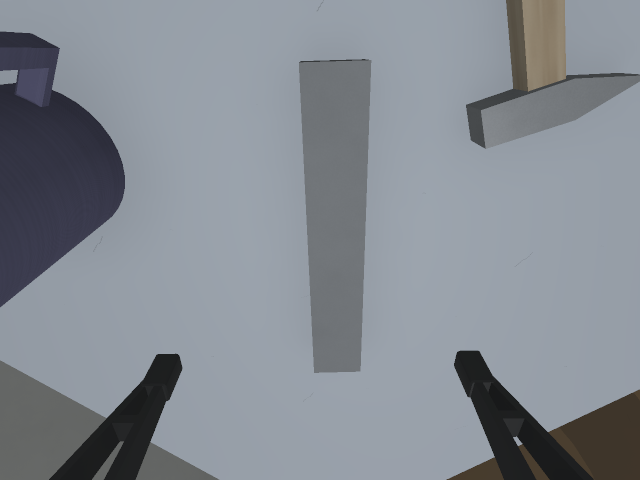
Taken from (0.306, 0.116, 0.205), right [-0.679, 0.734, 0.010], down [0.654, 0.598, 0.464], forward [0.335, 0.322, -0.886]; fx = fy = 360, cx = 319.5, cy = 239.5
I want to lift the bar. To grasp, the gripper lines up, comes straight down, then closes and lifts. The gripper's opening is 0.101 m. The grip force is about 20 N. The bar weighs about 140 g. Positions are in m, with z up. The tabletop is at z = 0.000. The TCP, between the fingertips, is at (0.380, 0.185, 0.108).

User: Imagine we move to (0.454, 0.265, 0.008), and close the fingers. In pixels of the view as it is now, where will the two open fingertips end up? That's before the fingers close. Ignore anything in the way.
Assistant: (262, 366) and (396, 364)

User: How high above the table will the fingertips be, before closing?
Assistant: 0.008 m

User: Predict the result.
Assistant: The fingers miss it, and close on air.

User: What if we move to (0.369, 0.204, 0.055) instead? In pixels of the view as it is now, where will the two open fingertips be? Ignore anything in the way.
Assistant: (261, 289) and (459, 287)

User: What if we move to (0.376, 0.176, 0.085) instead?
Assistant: (186, 303) and (429, 301)
